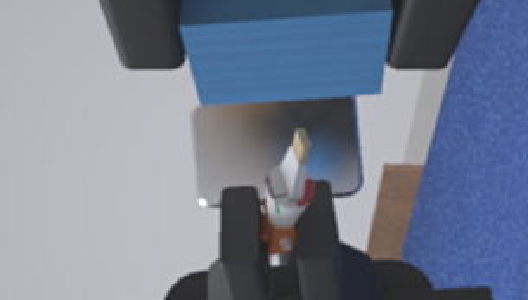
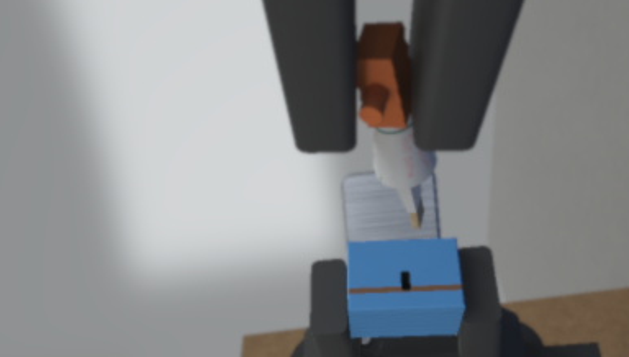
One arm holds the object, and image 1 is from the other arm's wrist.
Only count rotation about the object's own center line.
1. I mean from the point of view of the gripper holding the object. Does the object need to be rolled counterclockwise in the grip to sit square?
yes
